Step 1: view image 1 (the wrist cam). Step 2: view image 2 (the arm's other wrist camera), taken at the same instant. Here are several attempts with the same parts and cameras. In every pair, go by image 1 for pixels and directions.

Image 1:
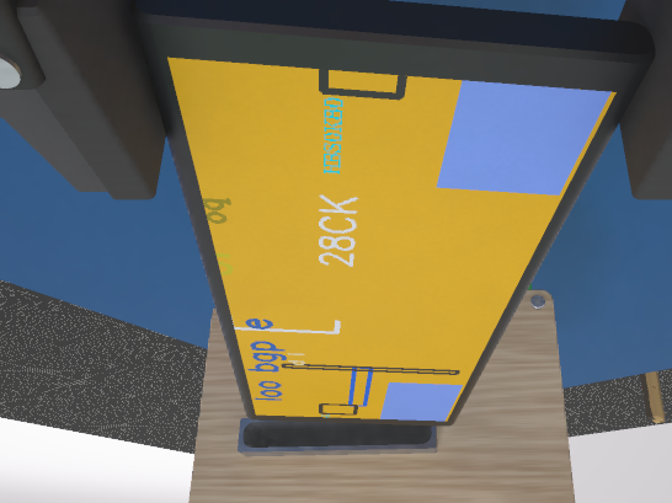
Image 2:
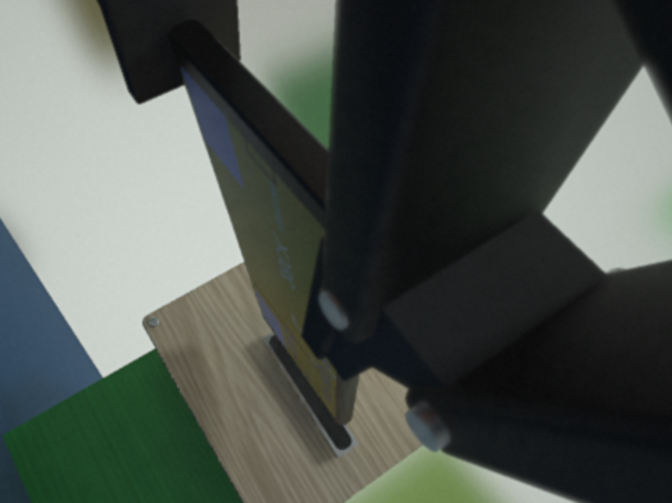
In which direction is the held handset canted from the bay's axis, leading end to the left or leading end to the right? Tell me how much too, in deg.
Left, 11 degrees

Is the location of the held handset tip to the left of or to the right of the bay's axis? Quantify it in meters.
Right, 0.0089 m

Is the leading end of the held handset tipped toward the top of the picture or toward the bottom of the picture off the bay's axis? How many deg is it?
Down, 5 degrees

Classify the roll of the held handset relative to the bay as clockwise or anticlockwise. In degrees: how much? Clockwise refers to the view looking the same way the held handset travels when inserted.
0 degrees

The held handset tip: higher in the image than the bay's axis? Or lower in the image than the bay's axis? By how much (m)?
Higher, 0.0003 m
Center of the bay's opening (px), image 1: (336, 432)
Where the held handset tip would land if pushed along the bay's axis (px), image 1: (364, 431)
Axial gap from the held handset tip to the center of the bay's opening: 0.0242 m

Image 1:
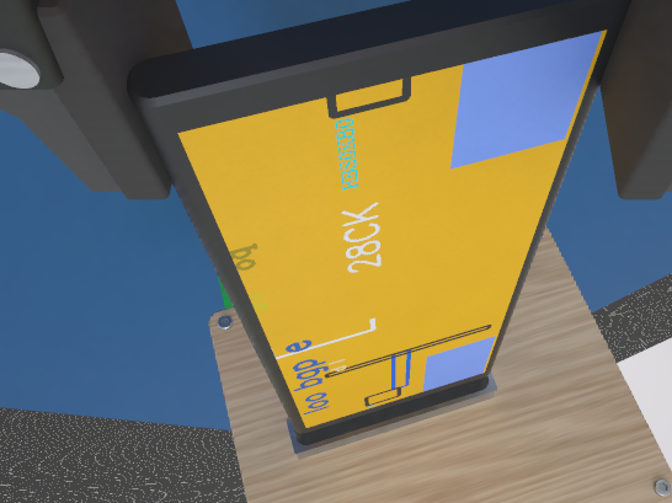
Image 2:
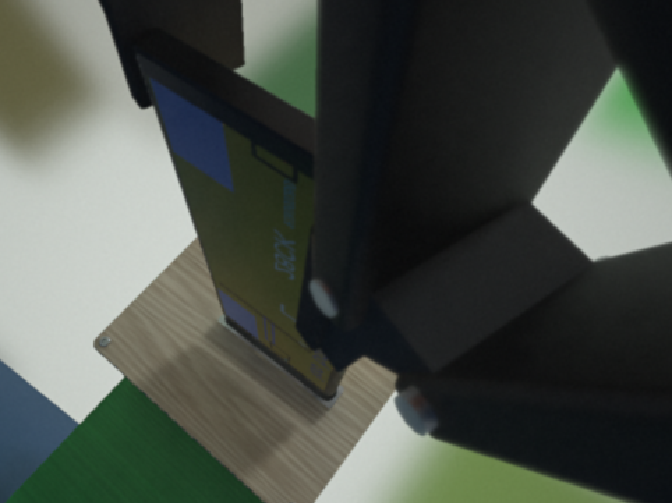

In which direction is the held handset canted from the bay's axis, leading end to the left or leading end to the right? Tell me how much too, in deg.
0 degrees

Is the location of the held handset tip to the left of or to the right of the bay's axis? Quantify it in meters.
0.0000 m

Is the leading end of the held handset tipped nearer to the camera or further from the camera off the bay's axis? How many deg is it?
0 degrees

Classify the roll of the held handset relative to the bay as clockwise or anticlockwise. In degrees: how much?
0 degrees

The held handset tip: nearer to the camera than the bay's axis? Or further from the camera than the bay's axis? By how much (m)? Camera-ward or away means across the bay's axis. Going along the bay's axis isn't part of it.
Further, 0.0003 m
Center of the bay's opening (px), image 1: (393, 404)
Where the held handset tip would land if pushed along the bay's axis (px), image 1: (393, 403)
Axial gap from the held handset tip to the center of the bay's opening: 0.0088 m
